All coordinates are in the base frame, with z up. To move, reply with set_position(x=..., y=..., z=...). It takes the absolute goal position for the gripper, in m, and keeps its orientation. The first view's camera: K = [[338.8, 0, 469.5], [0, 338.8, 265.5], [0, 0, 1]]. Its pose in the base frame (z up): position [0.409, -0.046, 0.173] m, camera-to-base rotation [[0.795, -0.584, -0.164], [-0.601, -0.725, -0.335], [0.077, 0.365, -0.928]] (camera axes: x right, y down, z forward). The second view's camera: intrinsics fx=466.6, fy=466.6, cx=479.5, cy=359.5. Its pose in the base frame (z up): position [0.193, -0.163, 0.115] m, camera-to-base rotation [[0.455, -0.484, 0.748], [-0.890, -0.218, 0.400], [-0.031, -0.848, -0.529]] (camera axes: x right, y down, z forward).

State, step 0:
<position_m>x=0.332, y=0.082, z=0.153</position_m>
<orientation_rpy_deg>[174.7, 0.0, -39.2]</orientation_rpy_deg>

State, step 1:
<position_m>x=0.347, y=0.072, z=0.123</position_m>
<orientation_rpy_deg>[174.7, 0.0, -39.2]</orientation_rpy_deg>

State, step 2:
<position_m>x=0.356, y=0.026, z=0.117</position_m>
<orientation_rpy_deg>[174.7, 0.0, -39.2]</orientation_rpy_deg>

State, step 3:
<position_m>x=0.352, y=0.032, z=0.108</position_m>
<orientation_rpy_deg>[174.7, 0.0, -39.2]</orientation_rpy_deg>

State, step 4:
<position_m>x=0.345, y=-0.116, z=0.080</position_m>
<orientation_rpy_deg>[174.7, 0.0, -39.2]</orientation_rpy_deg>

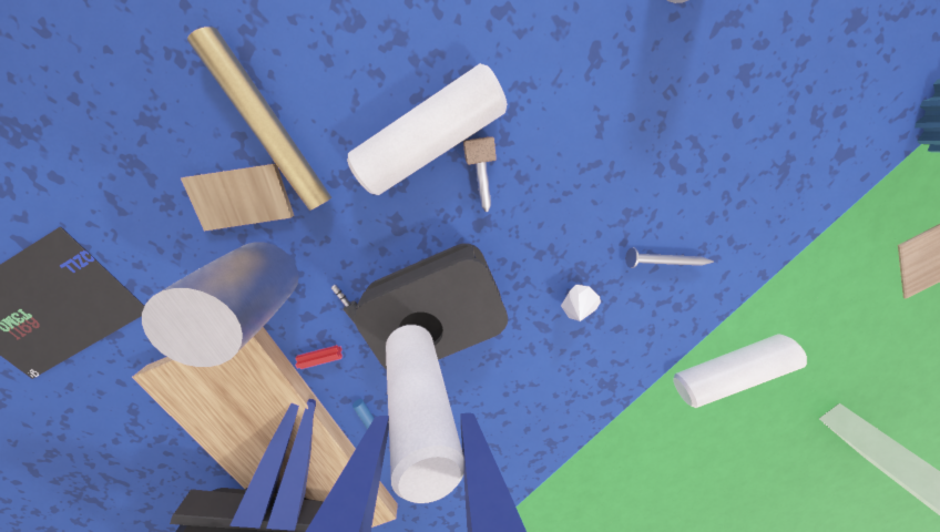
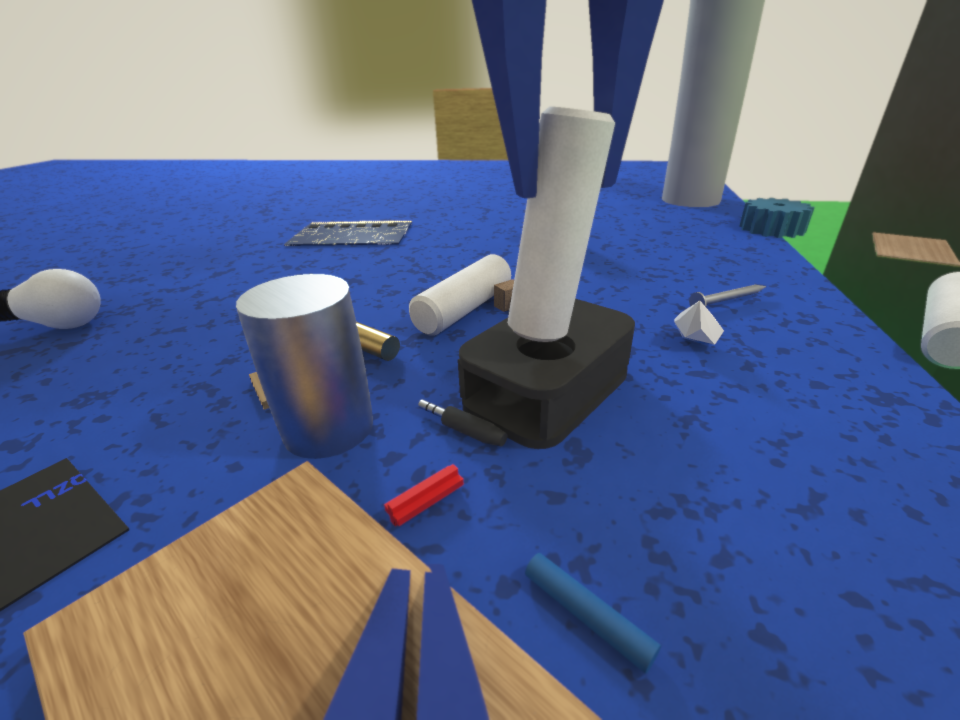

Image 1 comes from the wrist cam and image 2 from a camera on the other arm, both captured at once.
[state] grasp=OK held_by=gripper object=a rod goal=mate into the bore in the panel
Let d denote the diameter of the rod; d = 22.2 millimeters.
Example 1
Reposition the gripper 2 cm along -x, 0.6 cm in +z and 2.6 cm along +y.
set_position(x=0.325, y=-0.090, z=0.086)
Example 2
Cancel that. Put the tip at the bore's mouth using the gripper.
set_position(x=0.350, y=-0.118, z=0.072)
